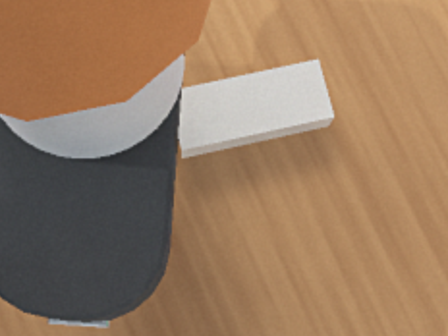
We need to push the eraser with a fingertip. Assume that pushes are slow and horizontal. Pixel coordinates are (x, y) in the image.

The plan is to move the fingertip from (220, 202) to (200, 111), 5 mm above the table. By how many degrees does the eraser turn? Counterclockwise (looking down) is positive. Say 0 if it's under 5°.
-42
